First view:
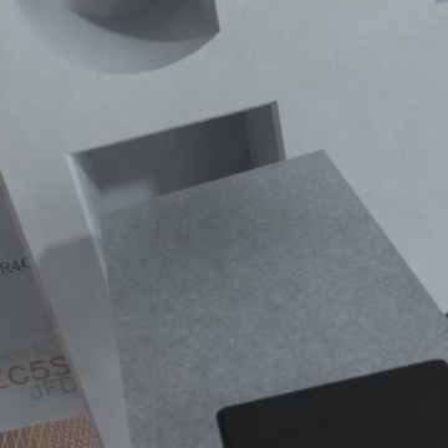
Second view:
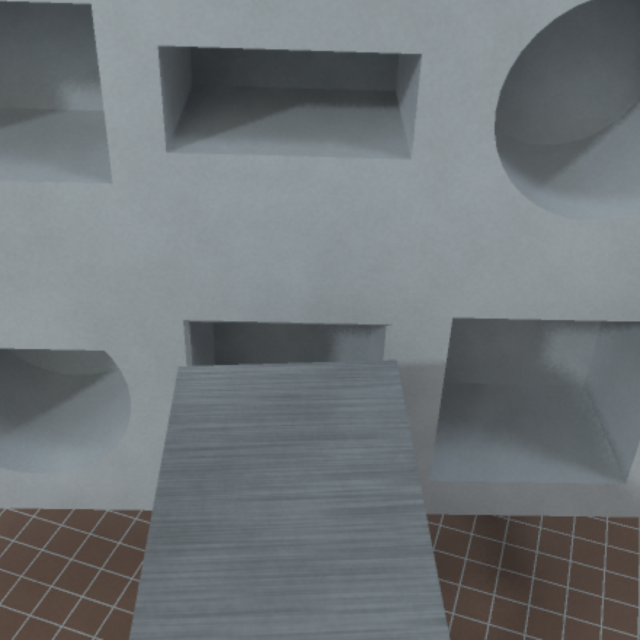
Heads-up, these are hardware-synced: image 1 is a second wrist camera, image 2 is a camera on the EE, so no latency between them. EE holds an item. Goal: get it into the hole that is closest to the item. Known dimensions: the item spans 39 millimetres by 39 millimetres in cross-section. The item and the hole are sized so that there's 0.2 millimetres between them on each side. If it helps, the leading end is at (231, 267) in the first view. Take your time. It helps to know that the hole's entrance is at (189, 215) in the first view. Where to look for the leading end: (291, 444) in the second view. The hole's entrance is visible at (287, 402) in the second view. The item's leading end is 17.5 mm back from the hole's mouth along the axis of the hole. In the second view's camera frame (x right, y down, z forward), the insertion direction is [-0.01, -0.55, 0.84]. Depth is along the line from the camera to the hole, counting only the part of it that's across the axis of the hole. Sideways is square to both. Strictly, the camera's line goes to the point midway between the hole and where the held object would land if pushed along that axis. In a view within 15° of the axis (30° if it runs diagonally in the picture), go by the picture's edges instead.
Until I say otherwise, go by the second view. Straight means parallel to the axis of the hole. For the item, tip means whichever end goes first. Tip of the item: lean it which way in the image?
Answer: Right
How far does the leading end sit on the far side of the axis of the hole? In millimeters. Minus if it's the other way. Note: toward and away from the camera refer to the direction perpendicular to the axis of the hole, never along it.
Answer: -4.4
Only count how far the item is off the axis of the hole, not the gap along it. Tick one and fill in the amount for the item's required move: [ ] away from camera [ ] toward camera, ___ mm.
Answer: Away from camera, 4.4 mm
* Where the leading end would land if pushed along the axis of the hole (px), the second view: (293, 386)
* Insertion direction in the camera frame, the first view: [-0.02, -0.47, 0.88]
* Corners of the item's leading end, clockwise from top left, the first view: (98, 213), (323, 149), (349, 315), (154, 366)
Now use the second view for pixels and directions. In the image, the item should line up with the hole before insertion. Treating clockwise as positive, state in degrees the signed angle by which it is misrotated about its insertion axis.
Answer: -2°
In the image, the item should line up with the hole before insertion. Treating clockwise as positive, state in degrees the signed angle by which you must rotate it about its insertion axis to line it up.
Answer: +2°
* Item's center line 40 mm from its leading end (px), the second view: (292, 627)
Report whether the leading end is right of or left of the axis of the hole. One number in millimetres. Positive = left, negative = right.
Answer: -1.1
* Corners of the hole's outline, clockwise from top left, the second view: (188, 324), (386, 328), (373, 470), (198, 467)
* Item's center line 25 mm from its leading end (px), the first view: (271, 372)
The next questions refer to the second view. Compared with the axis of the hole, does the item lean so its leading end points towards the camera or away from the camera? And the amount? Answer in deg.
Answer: Away, 1 degree
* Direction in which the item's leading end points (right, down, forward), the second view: [-0.05, -0.53, 0.85]
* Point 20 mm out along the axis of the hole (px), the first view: (208, 276)
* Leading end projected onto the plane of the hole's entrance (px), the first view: (212, 214)
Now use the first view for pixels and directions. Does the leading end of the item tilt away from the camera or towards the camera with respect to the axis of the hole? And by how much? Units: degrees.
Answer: Towards, 2 degrees
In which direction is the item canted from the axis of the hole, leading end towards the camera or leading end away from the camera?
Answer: Towards
